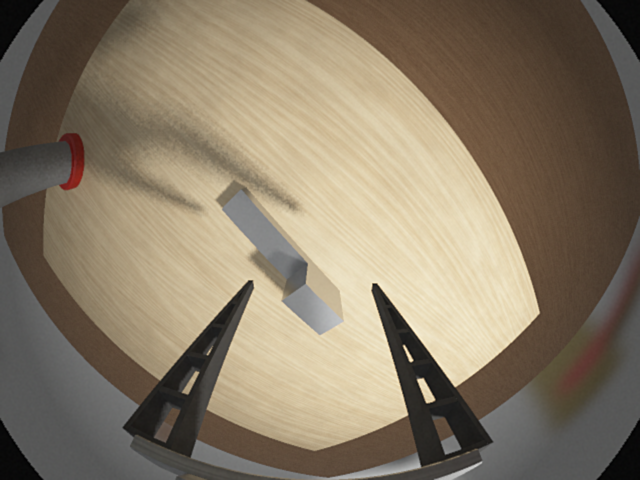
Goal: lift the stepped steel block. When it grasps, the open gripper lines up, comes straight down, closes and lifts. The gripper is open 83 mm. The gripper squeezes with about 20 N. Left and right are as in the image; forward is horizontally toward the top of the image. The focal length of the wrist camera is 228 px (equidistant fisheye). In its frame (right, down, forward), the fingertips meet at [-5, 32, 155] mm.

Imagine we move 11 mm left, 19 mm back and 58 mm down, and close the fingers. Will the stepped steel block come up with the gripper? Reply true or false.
false

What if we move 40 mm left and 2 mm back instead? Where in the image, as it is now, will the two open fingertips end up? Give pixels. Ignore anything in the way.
[205, 284] and [315, 290]

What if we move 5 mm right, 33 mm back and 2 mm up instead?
[265, 321] and [373, 323]
